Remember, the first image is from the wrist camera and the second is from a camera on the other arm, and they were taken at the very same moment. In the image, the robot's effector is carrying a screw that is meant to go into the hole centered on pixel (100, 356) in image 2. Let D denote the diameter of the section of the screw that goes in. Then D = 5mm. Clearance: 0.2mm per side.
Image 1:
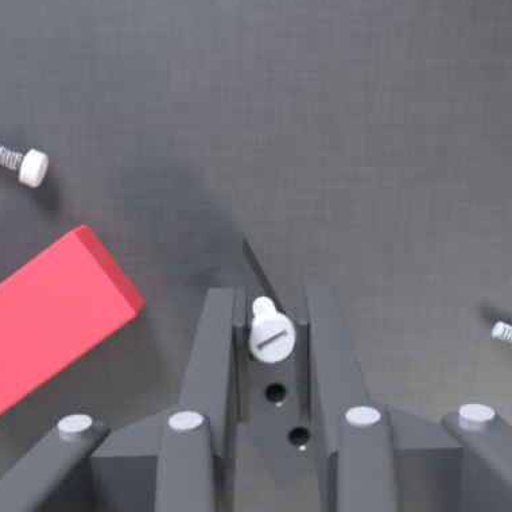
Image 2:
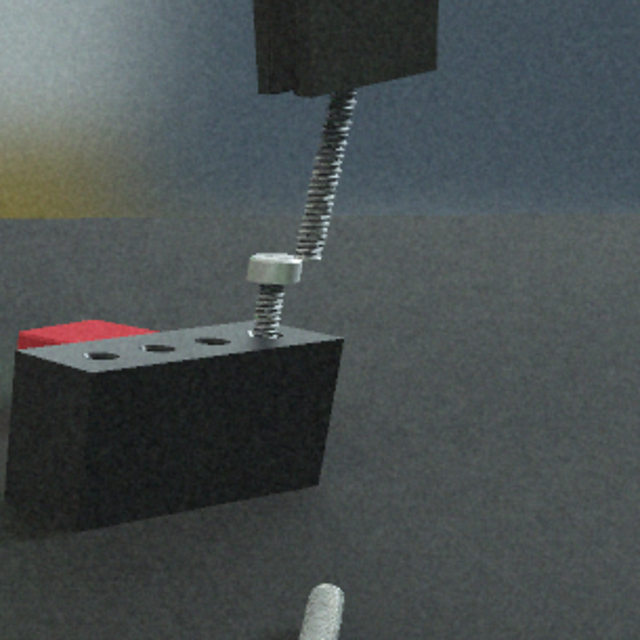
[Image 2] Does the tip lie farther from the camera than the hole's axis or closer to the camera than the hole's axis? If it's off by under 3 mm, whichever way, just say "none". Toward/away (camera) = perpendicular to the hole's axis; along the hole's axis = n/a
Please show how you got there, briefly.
Image 2: tip at [307, 259], hole at [100, 356]
Image 1: tip at [263, 307], hole at [299, 437]
Let g be the gap along the axis, d the offset away from image 2's camera, and s the offset to the right in image 2
s ≈ 33.9 mm
In image 2 it looks 19.2 mm out along the axis: 0.98 g + 0.2 d - 0.01 s = 19.2
In image 1 it looks -5.1 mm across the axis (right is positive): -0.91 d + 0.41 s = -5.1
Solving: g = 15.7 mm, d = 20.9 mm
Final answer: Farther

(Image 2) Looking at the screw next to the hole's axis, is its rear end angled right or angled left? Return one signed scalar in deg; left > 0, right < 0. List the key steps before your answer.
Tip at [307, 259]
20 mm back along its center line: [331, 145]
If it were straight, that would be at [325, 145]
The difference has a component of 6.1 px right
At about 6.06 px/mm, that's 6.1 / 6.06 = 1.0 mm
Its rear end leans asin(1.0 / 20) = 3° that way, so its tip points left
Final answer: -3

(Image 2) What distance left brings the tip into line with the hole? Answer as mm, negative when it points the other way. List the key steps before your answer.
Tip at [307, 259], hole at [100, 356]
Gap along the axis ≈ 15.8 mm
Pushed straight in, it lands at [293, 344]
Its miss has a component of 190.5 px right
Scale that way ≈ 5.62 px/mm
Offset = 190.5 / 5.62 = 33.9 mm
Final answer: 33.9

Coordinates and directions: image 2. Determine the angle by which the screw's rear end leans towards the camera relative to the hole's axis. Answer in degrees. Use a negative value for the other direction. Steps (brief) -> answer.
If it were straight, the screw would be seen about 82° from end-on
It's seen about 81° from end-on
Its rear end leans 82 - 81 = 1° closer to the camera, so its tip points farther from the camera
Final answer: 1
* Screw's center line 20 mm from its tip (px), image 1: [267, 322]
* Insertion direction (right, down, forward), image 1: [0.03, -0.22, 0.98]
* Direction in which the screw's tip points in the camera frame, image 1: [-0.02, -0.18, 0.98]
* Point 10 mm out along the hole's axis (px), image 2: [105, 301]
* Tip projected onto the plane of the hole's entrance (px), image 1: [263, 295]
